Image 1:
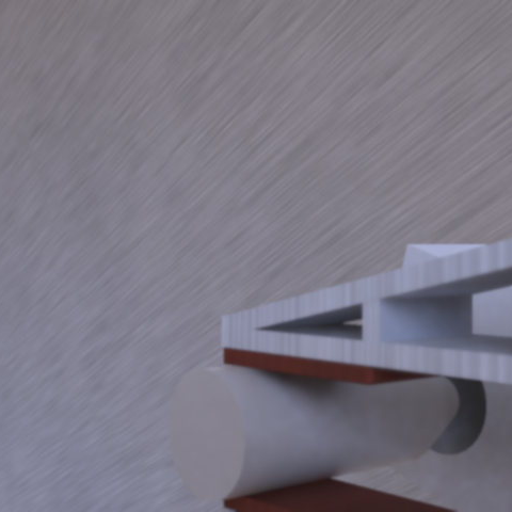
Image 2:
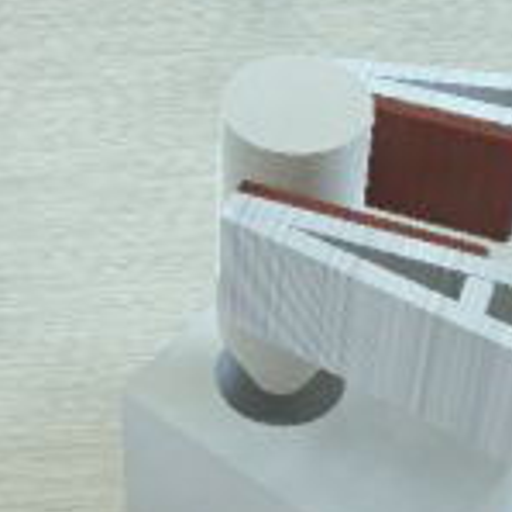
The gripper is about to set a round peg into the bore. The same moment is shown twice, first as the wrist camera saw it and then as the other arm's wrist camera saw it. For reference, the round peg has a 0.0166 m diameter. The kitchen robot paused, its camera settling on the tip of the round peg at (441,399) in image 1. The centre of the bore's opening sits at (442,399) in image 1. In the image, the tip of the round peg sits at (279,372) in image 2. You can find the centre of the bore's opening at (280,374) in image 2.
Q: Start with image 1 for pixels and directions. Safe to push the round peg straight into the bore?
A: Yes. It's lined up and straight, so guide it straight in.
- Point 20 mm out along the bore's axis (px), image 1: (350,413)
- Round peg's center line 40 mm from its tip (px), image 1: (237,429)
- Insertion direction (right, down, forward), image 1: [0.77, 0.00, 0.64]
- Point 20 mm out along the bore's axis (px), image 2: (287,266)
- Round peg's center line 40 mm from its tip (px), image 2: (294,139)
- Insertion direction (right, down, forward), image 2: [0.03, 0.70, 0.71]
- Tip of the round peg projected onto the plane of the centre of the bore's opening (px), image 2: (279,373)
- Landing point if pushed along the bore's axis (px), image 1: (442,399)
